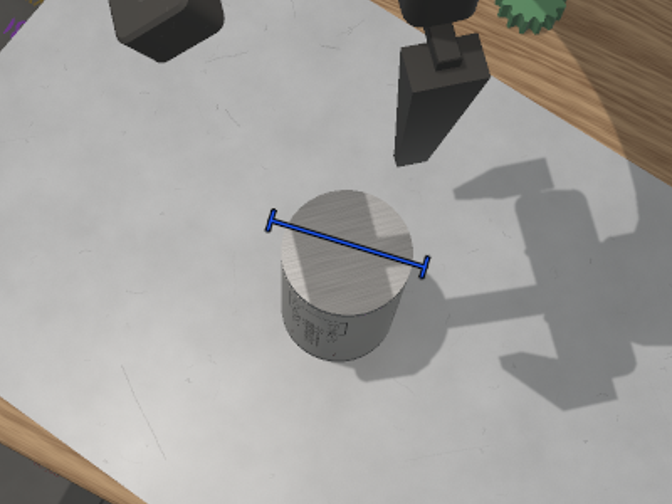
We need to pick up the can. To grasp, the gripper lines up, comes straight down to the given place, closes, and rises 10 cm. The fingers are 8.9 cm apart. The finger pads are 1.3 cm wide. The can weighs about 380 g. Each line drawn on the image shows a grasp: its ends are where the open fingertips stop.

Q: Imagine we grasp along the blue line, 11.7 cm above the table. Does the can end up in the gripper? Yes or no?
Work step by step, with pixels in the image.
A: Open fingertips: [270, 220] and [424, 267]
Way in: clear.
Between the pads: nothing. They close 0.7 cm short of it.
Answer: No
